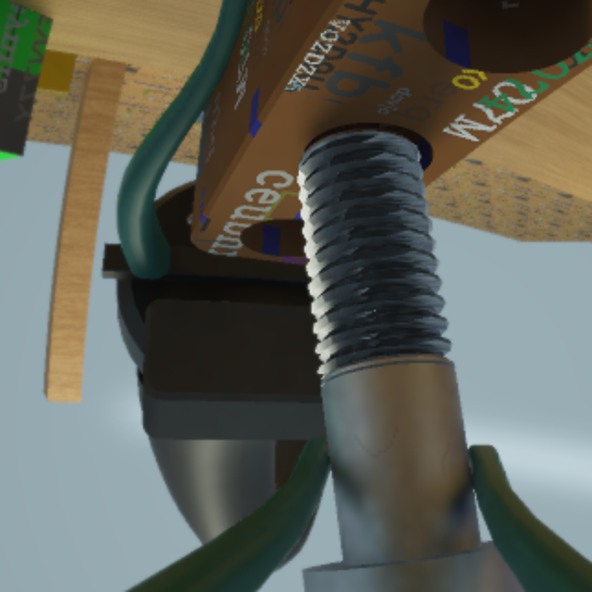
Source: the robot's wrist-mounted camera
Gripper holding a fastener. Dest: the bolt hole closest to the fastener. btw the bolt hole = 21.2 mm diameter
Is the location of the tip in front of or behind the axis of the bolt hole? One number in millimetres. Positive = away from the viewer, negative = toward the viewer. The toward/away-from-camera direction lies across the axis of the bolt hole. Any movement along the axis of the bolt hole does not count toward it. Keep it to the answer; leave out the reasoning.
-1.3
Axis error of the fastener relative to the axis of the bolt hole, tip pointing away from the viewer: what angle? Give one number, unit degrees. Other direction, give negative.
2
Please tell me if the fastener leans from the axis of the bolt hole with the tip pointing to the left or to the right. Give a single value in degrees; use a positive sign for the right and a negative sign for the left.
-7
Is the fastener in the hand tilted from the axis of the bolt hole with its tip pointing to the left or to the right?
Left
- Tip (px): (358, 159)
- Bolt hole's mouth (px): (368, 156)
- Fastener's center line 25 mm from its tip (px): (377, 302)
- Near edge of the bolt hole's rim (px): (369, 122)
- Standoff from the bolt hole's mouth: 1.2 mm
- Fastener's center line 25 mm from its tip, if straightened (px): (358, 306)
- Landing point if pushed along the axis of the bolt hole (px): (358, 153)
